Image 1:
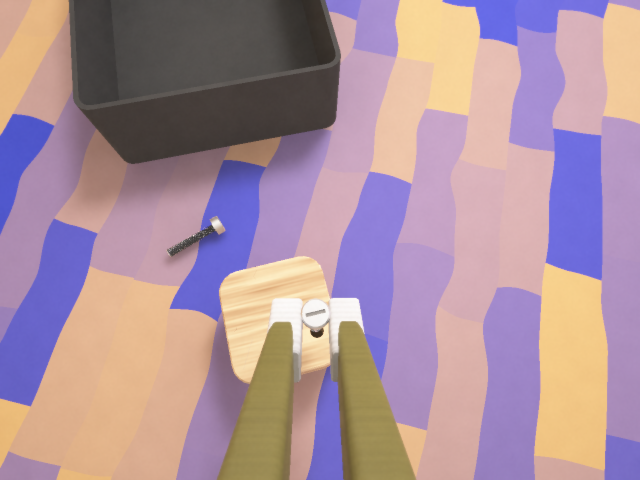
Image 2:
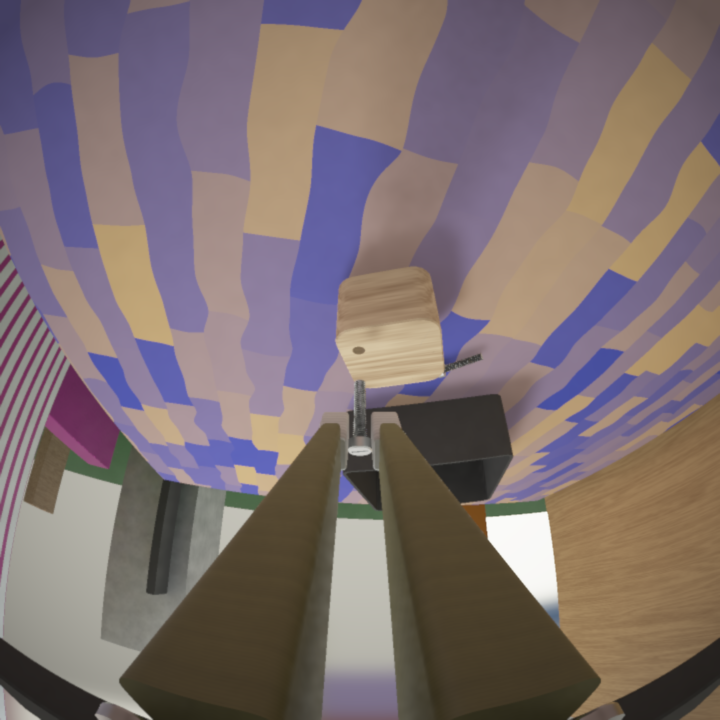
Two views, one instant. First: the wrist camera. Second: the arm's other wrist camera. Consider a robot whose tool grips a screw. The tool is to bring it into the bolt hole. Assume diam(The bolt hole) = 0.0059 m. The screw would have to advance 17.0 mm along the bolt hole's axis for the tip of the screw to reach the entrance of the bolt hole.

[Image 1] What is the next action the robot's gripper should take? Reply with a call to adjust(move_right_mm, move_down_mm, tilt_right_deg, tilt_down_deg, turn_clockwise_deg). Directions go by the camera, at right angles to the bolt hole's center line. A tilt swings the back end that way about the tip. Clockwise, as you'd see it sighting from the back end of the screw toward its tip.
adjust(0.6, 0.0, 0, 0, 0)
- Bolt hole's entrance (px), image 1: [316, 330]
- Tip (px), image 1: [315, 325]
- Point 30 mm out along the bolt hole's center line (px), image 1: [317, 321]
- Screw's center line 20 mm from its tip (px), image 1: [315, 318]
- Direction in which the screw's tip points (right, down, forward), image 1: [-0.01, 0.32, 0.95]
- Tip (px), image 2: [359, 382]
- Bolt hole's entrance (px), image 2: [358, 350]
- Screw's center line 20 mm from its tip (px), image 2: [359, 424]
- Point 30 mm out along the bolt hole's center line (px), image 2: [358, 409]
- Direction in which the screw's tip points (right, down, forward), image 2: [0.00, -0.81, 0.59]
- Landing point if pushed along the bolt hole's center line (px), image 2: [359, 350]
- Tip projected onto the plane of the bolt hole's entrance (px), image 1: [315, 330]
